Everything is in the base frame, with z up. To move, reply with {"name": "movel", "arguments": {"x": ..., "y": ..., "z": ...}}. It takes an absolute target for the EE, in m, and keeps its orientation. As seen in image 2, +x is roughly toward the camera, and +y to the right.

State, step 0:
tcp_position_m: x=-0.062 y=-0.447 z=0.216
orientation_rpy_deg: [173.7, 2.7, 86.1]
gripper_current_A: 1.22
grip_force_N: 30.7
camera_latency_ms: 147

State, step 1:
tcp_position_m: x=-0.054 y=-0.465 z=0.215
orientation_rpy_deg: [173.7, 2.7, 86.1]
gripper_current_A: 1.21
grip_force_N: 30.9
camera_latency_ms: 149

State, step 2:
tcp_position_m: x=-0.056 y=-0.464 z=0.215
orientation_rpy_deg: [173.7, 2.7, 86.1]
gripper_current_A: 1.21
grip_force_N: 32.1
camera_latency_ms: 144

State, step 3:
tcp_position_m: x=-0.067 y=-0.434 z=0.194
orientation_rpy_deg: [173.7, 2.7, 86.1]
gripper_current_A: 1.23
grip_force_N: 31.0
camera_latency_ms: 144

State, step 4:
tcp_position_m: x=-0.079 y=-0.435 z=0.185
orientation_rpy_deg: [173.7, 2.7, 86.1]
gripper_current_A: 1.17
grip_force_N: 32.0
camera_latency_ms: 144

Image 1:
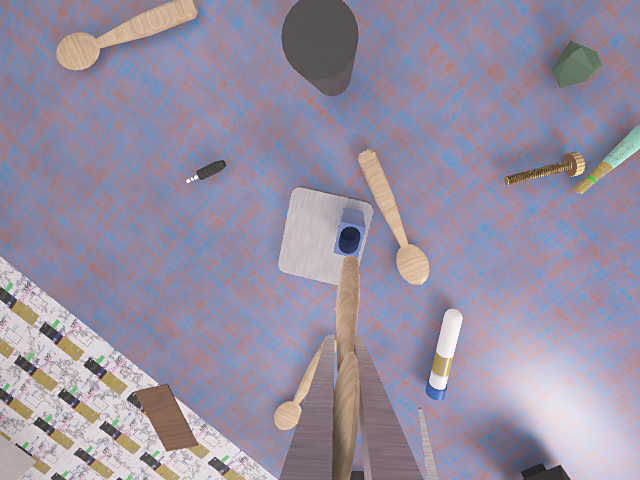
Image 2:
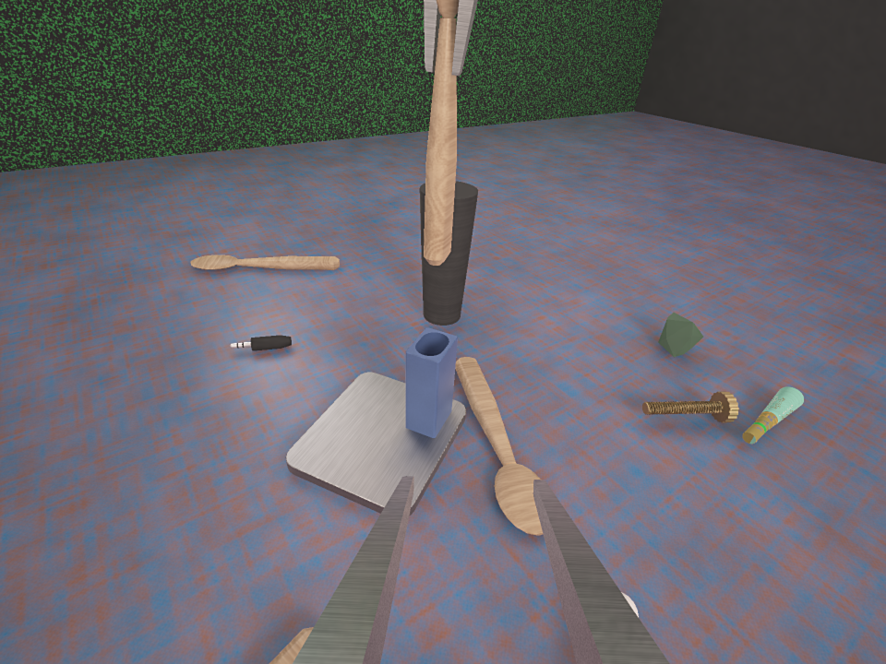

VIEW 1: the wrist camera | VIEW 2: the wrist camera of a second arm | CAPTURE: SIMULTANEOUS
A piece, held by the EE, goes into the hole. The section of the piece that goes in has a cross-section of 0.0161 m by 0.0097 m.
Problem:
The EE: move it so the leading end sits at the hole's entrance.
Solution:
{"name": "movel", "arguments": {"x": -0.080, "y": -0.436, "z": 0.137}}
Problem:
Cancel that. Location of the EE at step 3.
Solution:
x=-0.067 y=-0.434 z=0.194
